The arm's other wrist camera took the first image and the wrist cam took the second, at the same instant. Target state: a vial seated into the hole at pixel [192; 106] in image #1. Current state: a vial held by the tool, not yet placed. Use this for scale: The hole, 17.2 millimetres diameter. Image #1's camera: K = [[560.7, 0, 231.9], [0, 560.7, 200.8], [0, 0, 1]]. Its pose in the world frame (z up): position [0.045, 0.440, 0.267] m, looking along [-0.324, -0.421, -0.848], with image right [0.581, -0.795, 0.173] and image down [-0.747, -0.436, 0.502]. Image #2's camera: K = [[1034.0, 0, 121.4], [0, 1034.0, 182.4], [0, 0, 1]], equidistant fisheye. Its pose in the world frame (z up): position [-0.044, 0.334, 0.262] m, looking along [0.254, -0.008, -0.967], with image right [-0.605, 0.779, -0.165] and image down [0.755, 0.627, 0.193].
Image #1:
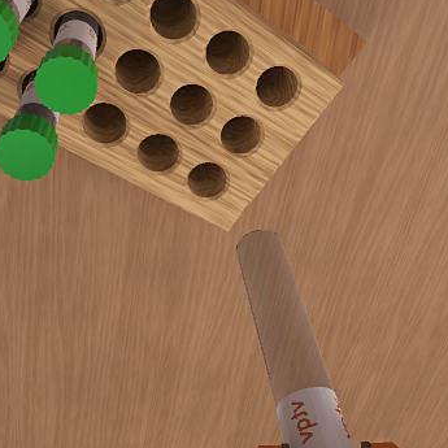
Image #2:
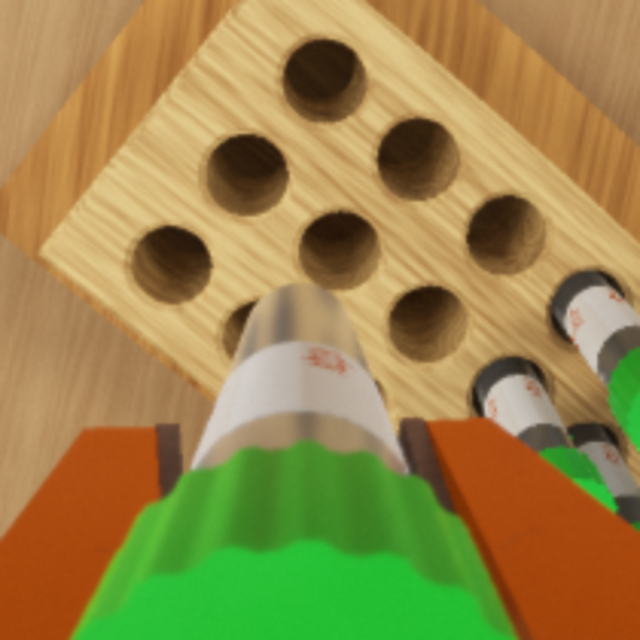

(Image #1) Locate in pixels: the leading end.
(258, 244)
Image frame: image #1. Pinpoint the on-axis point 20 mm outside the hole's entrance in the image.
(198, 125)
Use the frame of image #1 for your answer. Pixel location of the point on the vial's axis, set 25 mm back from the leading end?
(279, 315)
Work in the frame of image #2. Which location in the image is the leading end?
(299, 335)
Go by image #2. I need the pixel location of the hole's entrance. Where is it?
(340, 253)
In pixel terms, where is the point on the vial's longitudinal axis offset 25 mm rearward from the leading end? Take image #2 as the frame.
(299, 371)
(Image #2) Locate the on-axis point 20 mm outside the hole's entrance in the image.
(344, 281)
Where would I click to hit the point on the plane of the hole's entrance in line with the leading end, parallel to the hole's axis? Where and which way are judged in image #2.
(299, 198)
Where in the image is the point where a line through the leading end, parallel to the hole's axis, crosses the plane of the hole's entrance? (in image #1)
(215, 130)
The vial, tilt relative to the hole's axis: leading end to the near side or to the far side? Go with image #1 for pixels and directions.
Near side
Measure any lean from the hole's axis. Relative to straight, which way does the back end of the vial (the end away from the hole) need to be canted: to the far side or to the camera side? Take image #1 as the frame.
Camera side
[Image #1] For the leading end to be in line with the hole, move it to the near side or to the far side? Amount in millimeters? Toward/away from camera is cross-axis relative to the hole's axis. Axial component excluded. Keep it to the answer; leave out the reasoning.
Near side, 13.1 mm
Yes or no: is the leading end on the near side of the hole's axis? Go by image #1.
No
